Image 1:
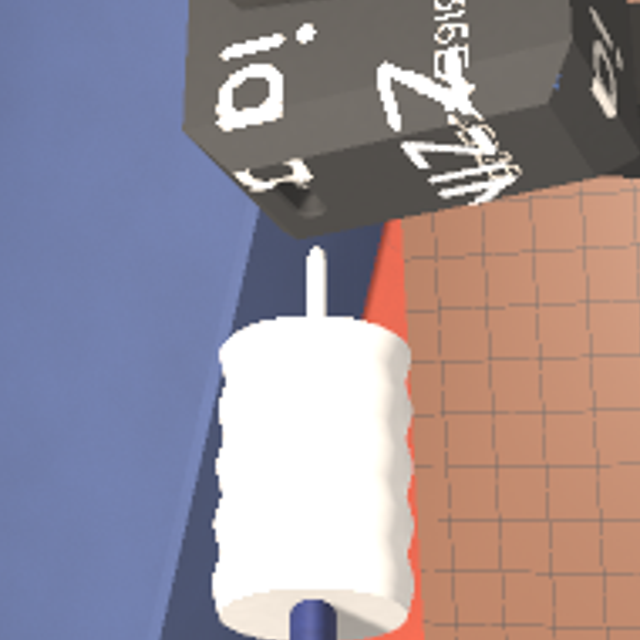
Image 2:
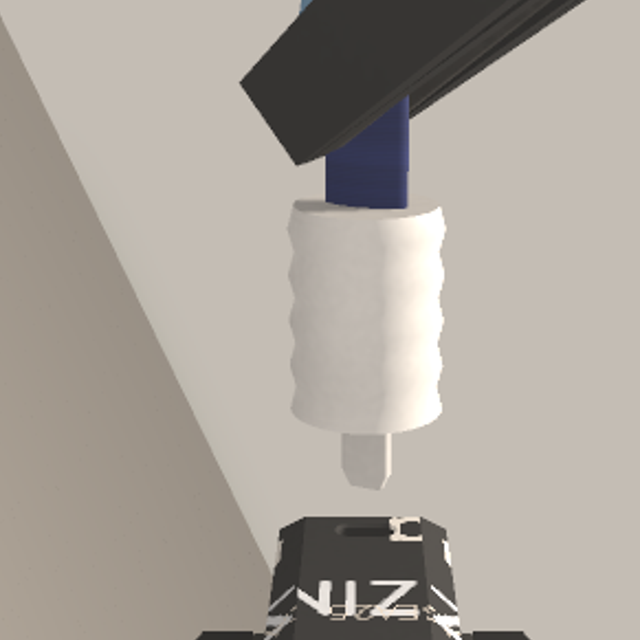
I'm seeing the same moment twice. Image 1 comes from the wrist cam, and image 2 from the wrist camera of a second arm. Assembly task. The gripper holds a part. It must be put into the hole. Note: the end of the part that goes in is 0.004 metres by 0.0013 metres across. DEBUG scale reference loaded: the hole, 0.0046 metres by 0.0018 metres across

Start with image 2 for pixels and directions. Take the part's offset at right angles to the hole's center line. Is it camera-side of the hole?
Yes.
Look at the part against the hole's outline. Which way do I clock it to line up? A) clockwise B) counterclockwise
B
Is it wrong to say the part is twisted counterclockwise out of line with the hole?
Yes
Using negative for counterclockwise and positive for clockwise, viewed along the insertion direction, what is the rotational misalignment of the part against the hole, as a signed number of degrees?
+24.6°
